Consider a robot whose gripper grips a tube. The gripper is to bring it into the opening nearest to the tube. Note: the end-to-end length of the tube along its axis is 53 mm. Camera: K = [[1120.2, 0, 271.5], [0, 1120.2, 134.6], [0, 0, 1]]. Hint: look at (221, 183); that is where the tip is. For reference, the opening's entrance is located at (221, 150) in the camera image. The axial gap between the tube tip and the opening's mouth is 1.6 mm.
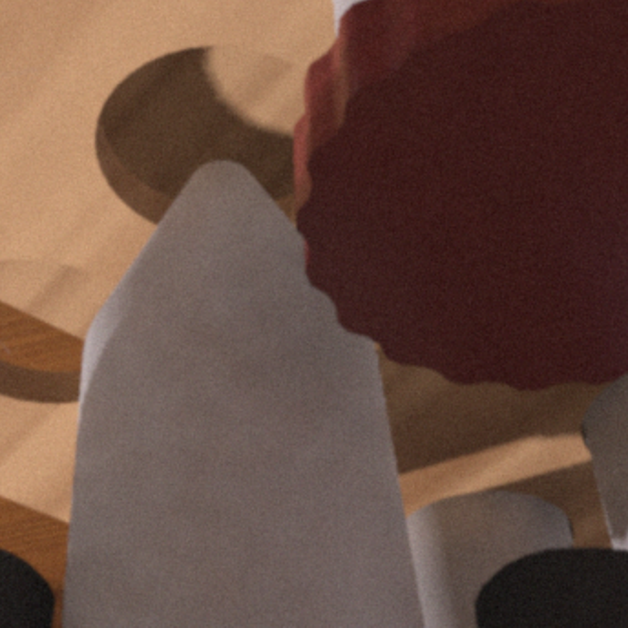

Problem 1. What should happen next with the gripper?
Tilt the tube's rear end 4 degrees left, pivoting on its tip. Move the tube 1.9 mm toward the camera. Then guide it straight in.

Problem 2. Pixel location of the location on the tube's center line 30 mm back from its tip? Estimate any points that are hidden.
(239, 554)

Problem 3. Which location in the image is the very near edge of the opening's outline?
(228, 46)

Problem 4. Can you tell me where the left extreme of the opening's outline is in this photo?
(94, 142)

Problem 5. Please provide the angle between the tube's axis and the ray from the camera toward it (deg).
42 degrees

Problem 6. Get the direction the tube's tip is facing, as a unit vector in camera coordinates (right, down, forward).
[-0.07, -0.63, 0.77]

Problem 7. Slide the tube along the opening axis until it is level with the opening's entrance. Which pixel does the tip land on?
(222, 169)
